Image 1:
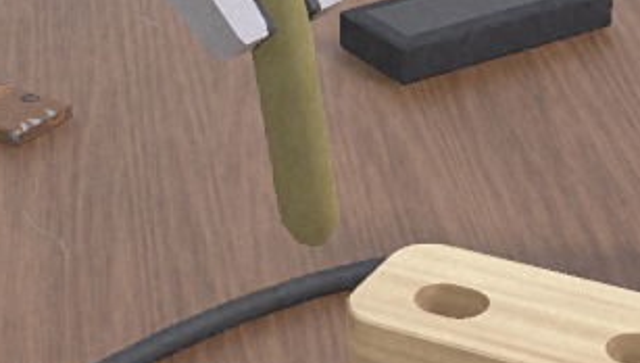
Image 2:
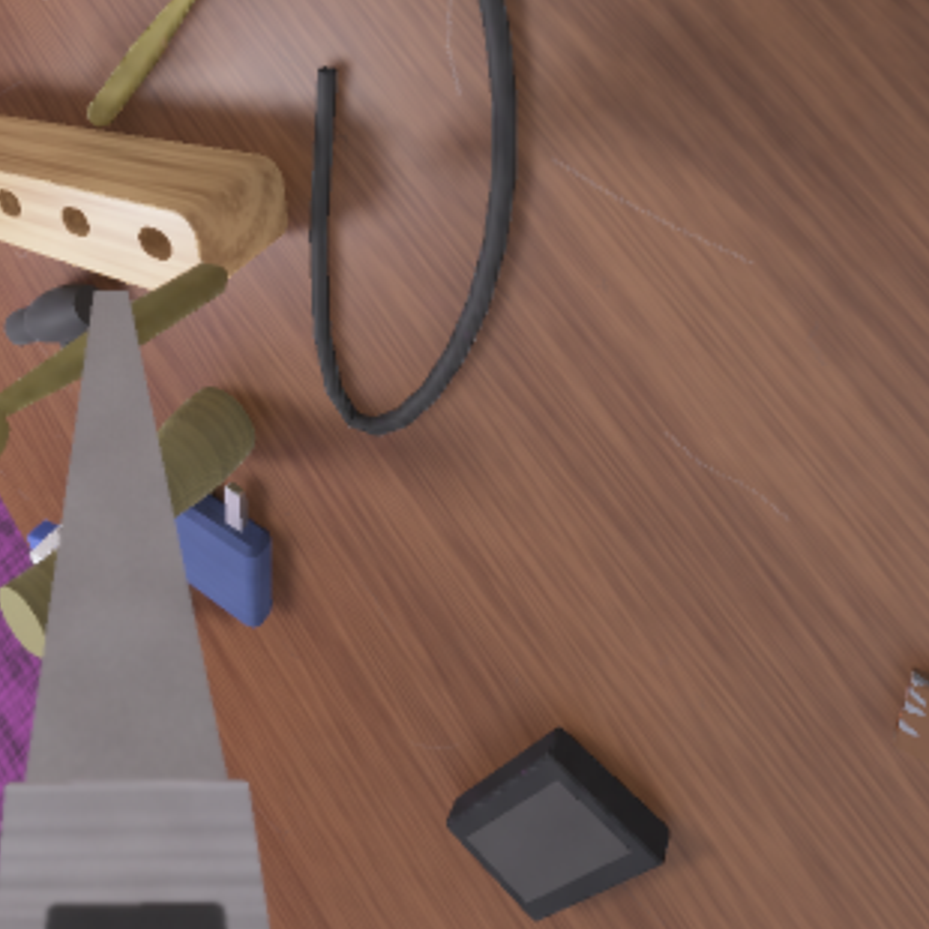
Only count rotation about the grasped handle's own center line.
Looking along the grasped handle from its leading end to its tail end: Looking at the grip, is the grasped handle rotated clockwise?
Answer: Yes
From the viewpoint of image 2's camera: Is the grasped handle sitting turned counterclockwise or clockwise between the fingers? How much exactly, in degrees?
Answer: Counterclockwise, 12°
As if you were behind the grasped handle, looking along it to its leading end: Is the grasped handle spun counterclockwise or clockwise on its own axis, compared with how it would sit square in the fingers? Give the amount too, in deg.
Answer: Counterclockwise, 12°
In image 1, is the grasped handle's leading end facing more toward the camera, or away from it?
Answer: Away
